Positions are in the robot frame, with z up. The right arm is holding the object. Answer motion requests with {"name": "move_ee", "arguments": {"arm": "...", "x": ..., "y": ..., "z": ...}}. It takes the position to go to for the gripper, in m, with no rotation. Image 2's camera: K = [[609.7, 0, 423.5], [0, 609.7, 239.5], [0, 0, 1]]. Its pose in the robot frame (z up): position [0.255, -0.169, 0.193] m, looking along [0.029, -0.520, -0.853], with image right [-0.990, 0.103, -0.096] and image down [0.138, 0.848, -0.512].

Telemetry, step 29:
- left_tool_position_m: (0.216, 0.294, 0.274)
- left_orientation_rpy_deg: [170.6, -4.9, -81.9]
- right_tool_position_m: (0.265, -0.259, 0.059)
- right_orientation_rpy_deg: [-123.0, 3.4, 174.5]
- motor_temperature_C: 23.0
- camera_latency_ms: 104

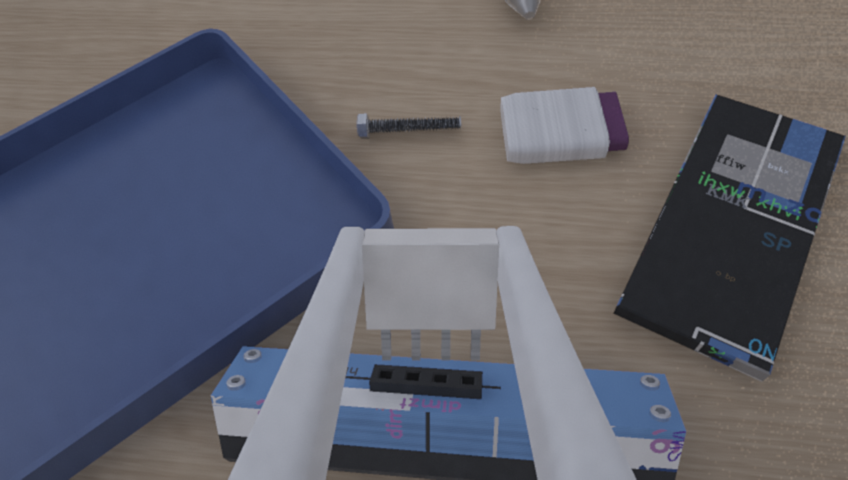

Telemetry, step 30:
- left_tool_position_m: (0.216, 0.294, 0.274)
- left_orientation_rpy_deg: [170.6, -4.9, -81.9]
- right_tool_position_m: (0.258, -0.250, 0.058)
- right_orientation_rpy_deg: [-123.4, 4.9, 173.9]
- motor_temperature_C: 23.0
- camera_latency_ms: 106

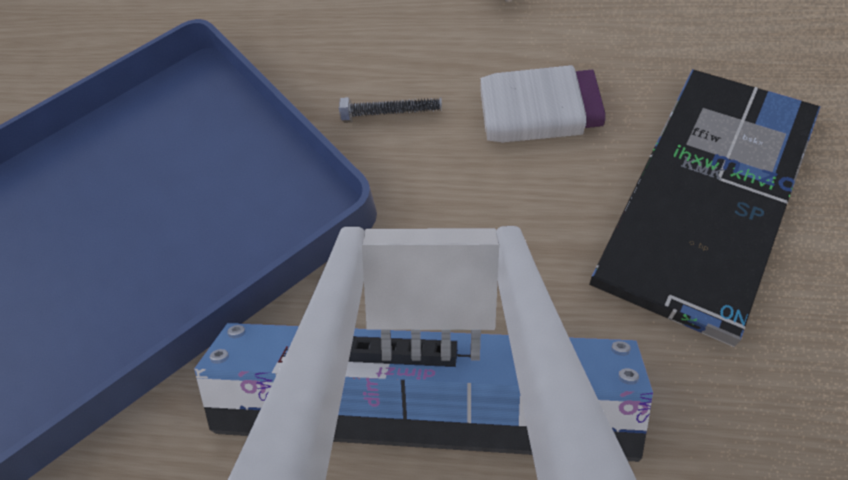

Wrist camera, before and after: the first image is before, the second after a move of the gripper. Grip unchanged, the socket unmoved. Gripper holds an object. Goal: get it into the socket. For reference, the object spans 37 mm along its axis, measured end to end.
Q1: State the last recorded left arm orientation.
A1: [170.6, -4.9, -81.9]
